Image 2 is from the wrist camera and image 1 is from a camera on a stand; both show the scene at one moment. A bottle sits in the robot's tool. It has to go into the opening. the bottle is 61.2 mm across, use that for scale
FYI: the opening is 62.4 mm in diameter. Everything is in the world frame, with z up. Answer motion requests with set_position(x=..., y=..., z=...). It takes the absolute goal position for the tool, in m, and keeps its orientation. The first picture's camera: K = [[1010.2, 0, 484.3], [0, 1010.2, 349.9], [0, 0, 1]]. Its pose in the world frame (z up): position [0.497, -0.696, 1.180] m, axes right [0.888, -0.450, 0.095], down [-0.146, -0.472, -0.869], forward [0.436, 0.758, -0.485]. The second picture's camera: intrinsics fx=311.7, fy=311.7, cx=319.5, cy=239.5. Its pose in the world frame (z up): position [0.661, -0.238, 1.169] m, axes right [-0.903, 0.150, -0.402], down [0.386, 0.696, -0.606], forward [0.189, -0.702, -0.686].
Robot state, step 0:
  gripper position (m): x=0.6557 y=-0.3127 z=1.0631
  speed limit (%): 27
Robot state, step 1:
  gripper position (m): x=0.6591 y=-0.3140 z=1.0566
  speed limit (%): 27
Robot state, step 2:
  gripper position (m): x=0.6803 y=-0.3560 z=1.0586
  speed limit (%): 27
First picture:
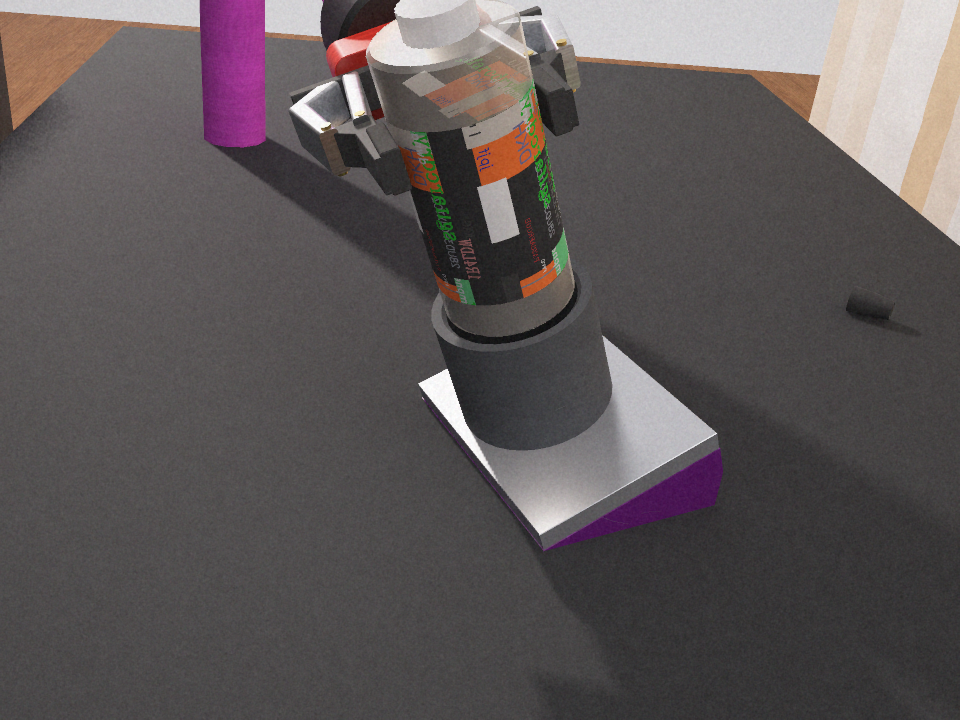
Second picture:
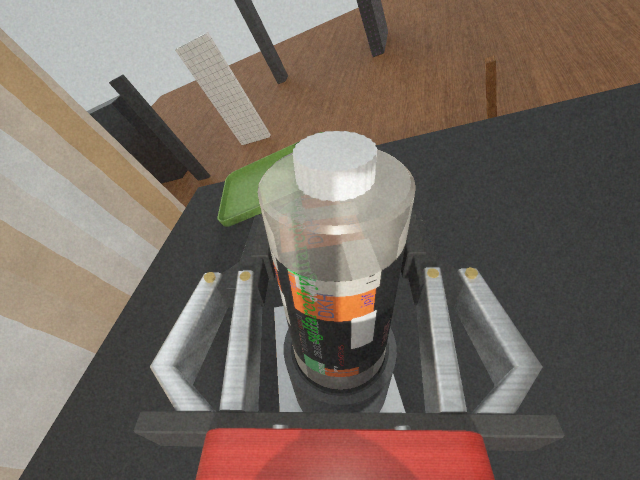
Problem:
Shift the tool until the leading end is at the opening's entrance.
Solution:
set_position(x=0.6805, y=-0.3562, z=1.0576)

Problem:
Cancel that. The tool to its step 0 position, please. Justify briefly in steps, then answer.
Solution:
Now at x=0.6803 y=-0.3560 z=1.0586
Move by x=-0.0246 y=0.0433 z=0.0045
x: 0.6803 - 0.0246 = 0.6557
y: -0.3560 + 0.0433 = -0.3127
z: 1.0586 + 0.0045 = 1.0631
=> set_position(x=0.6557, y=-0.3127, z=1.0631)
